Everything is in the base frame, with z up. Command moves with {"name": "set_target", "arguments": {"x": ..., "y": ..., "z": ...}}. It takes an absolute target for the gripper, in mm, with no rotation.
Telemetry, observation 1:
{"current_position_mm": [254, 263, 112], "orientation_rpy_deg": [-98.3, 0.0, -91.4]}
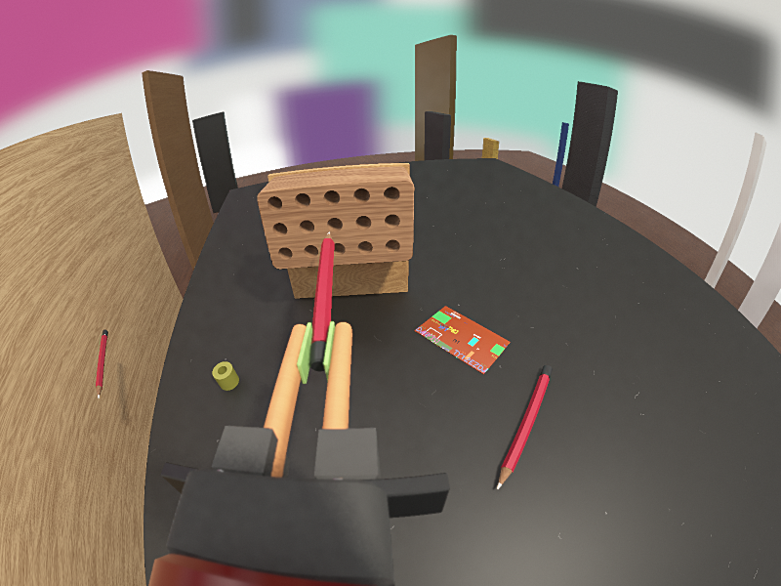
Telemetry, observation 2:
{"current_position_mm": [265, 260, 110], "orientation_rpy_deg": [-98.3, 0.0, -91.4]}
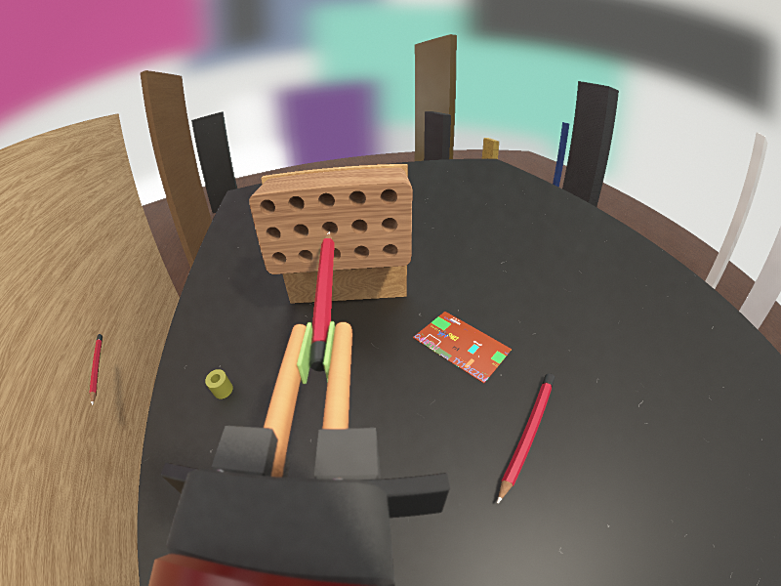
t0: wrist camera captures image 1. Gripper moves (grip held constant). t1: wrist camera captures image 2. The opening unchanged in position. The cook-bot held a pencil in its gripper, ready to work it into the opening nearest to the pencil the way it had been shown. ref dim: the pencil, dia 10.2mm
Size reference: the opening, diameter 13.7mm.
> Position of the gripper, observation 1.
[254, 263, 112]
